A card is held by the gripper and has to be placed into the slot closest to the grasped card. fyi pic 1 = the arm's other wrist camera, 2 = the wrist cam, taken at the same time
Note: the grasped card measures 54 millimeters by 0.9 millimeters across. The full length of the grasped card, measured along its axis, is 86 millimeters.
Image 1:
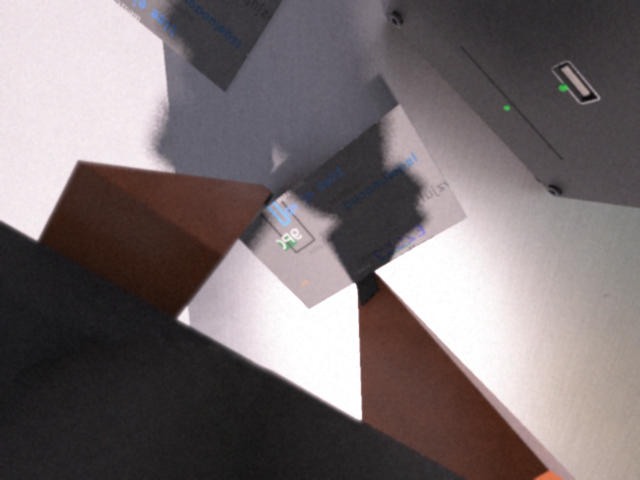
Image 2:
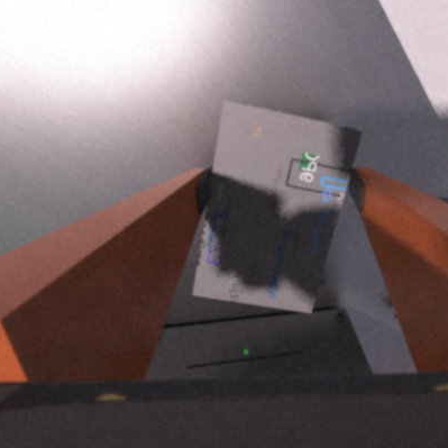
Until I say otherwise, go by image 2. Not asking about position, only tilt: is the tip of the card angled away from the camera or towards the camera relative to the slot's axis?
towards
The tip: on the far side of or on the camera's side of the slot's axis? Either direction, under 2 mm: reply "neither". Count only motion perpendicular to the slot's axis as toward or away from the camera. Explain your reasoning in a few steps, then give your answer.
Image 2: tip at (252, 304), slot at (246, 359)
Image 1: tip at (436, 165), slot at (513, 105)
Let g be the gap along the axis, d the offset away from image 2's camera, and s the offset to the right in image 2
s ≈ 3.2 mm
In image 2 it looks 20.8 mm out along the axis: 0.57 g + 0.82 d - 0.01 s = 20.8
In image 1 it looks 28.3 mm out along the axis: 0.89 g + 0.43 d - 0.15 s = 28.3
Solving: g = 30.2 mm, d = 4.4 mm
Answer: far side
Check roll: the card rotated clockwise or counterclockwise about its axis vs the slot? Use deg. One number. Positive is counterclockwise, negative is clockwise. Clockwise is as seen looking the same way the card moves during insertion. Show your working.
Across its tip, its midline runs from (195, 295) to (307, 312)
Matched to the slot, that would run from (194, 301) to (306, 306)
So it's rolled about 8° clockwise
Answer: -8
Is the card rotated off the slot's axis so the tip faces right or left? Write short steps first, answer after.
Tip at (252, 304)
50 mm back along its center line: (275, 202)
If it were straight, that would be at (252, 207)
The difference has a component of 23.6 px right
At about 2.52 px/mm, that's 23.6 / 2.52 = 9.4 mm
Its tail end leans asin(9.4 / 50) = 11° that way, so its tip points left
Answer: left
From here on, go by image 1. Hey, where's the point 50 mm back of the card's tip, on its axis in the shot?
(333, 234)
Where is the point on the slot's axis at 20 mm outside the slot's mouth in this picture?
(468, 149)
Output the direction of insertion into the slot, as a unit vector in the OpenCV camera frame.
[0.67, -0.71, -0.22]
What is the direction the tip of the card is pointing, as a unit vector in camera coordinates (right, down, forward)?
[0.79, -0.54, -0.29]
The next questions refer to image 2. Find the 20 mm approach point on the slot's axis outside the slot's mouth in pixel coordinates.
(246, 329)
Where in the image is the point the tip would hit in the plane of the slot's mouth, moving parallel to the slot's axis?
(253, 350)
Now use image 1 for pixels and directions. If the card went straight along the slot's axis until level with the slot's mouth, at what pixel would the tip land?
(500, 101)
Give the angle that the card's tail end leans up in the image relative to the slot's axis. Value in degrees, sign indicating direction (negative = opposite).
12
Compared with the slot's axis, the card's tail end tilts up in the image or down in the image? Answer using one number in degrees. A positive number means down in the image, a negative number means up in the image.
-12
